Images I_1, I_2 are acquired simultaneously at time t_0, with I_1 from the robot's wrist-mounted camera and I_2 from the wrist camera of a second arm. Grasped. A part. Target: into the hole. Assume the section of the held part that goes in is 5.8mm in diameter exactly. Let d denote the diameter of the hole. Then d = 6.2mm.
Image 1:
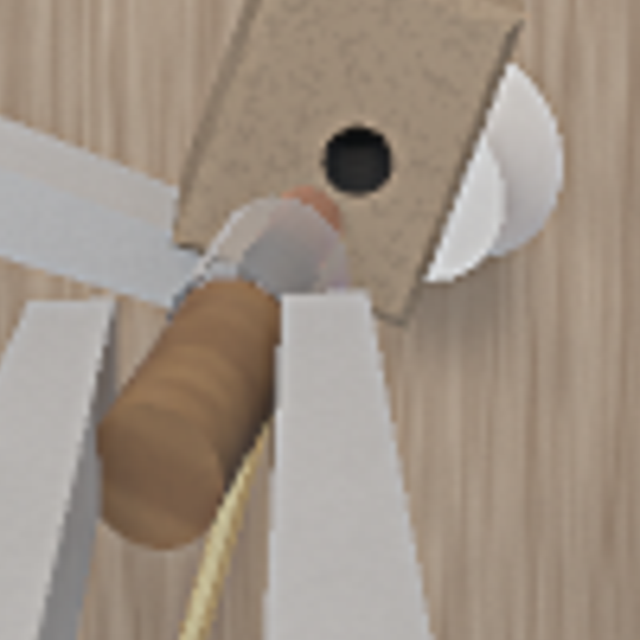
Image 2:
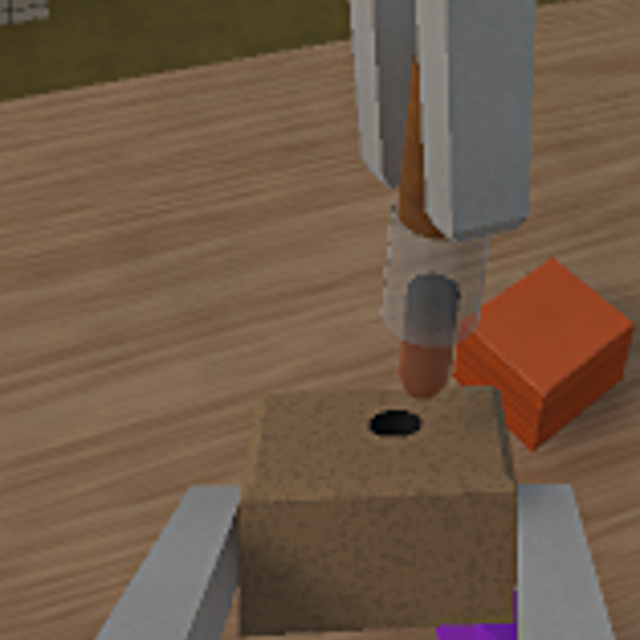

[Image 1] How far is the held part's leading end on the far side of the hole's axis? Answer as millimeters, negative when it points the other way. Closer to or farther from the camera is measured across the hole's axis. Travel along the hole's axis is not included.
2
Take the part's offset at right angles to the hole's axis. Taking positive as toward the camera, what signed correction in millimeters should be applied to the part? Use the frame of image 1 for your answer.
+2 mm
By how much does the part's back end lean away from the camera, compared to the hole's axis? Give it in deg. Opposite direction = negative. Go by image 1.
-1
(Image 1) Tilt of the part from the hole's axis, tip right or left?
Right
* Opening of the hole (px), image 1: (357, 161)
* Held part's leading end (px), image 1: (315, 210)
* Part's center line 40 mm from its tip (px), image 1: (157, 469)
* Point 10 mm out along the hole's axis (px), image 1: (359, 214)
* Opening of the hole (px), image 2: (395, 423)
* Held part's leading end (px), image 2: (422, 388)
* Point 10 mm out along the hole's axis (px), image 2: (396, 338)
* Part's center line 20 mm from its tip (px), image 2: (439, 235)
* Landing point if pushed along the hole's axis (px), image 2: (421, 435)
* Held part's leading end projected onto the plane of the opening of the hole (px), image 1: (315, 182)
